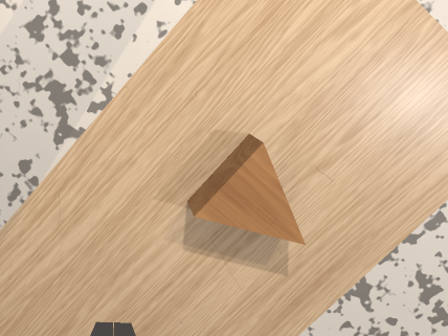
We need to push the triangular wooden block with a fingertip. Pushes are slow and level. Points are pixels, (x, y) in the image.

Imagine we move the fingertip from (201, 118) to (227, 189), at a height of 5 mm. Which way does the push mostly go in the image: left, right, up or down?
down

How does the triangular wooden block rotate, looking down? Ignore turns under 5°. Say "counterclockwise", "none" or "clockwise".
counterclockwise
